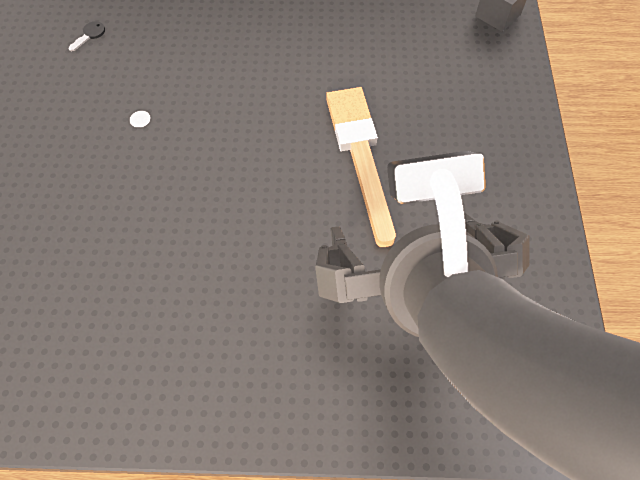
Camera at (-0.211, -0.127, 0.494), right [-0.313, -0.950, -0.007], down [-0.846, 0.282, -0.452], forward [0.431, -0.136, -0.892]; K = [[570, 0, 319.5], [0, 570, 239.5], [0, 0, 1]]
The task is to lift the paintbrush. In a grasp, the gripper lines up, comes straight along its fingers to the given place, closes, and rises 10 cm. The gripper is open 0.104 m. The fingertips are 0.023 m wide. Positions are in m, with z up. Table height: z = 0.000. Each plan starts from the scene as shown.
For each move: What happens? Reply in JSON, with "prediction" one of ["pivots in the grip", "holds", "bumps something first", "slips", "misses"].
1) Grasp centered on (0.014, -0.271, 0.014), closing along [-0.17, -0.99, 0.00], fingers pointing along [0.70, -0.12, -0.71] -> {"prediction": "holds"}
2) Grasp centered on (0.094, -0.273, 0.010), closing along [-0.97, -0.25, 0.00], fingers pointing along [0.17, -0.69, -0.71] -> {"prediction": "bumps something first"}
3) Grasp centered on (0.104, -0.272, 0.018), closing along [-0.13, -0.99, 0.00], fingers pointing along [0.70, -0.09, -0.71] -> {"prediction": "holds"}
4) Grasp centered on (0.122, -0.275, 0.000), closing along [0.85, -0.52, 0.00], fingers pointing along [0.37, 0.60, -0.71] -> {"prediction": "bumps something first"}
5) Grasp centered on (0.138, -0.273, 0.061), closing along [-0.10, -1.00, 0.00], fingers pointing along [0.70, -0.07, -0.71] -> {"prediction": "misses"}
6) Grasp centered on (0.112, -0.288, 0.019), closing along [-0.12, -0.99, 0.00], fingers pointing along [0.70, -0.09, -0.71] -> {"prediction": "holds"}
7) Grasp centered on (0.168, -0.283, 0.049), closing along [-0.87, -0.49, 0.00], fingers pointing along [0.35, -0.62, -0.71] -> {"prediction": "misses"}
